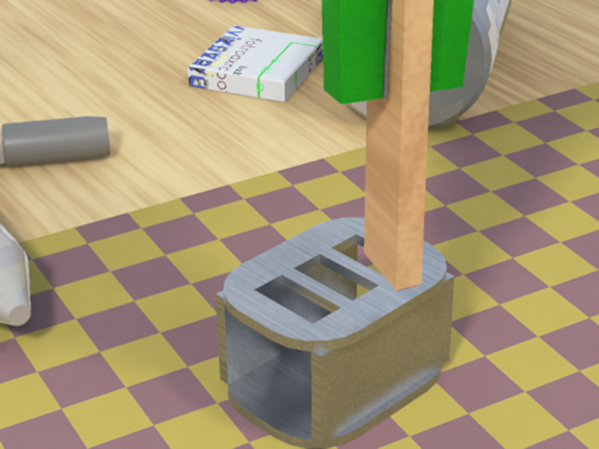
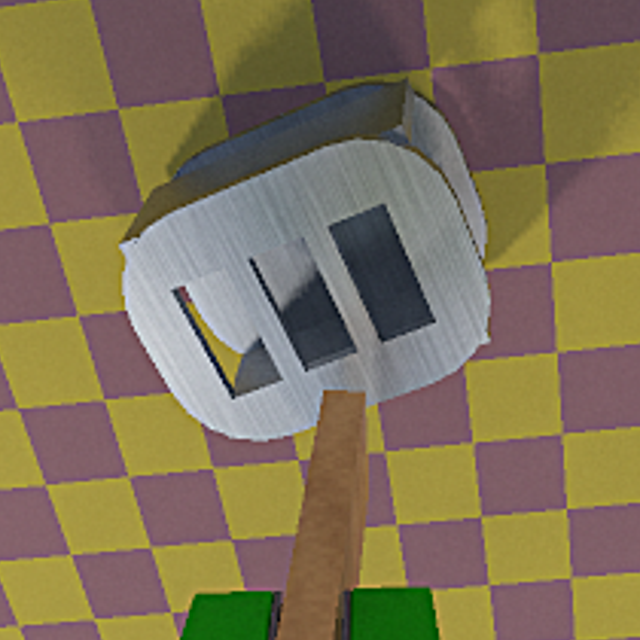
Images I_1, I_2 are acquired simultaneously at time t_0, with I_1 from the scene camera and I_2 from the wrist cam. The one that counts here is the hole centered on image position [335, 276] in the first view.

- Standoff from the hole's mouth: 10.1 mm
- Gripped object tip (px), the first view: [392, 271]
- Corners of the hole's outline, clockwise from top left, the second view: [247, 258], [303, 236], [358, 351], [305, 371]
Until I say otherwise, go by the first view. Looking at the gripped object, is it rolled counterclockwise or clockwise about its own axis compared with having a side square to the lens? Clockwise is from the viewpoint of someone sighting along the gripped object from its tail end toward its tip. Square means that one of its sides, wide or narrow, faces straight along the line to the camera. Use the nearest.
Counterclockwise
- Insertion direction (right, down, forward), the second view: [0.03, -0.60, 0.80]
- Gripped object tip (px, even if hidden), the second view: [347, 437]
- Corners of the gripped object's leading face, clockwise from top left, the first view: [369, 257], [386, 253], [415, 286], [397, 290]
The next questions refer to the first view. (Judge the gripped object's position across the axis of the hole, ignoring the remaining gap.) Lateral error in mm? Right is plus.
13.1 mm
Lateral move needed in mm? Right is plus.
-13.1 mm
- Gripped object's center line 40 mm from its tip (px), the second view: [324, 594]
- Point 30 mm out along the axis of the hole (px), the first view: [336, 167]
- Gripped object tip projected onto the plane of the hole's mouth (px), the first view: [391, 307]
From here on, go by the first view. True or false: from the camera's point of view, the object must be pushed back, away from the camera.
True
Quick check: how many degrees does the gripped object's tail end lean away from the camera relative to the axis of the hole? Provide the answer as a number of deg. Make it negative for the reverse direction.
0
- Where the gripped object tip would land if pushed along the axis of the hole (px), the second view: [351, 406]
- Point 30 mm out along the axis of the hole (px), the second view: [281, 399]
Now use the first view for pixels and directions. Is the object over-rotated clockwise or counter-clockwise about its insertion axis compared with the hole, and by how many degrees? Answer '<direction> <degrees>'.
clockwise 22
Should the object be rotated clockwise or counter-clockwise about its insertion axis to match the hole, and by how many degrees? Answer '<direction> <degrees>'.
counter-clockwise 22
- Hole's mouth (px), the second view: [304, 306]
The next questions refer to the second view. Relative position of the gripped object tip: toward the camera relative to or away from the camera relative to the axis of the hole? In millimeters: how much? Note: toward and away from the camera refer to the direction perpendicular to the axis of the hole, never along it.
Away, 15.1 mm
